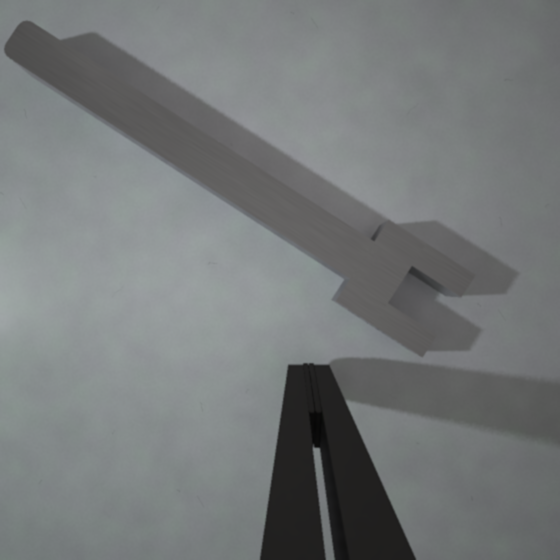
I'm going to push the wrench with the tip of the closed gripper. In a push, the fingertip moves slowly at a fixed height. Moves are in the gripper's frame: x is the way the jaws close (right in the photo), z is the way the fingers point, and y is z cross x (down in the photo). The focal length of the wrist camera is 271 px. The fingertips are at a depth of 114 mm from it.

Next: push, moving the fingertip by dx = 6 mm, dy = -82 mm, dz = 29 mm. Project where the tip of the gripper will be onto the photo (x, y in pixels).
[320, 173]

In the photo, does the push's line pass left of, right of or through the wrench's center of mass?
Right of it

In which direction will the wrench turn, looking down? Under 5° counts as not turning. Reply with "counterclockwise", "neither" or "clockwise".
counterclockwise

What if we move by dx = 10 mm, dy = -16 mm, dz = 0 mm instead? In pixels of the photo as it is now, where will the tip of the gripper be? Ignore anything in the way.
[333, 345]

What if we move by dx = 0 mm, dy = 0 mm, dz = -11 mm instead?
[310, 397]

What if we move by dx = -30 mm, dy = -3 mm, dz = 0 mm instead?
[237, 372]
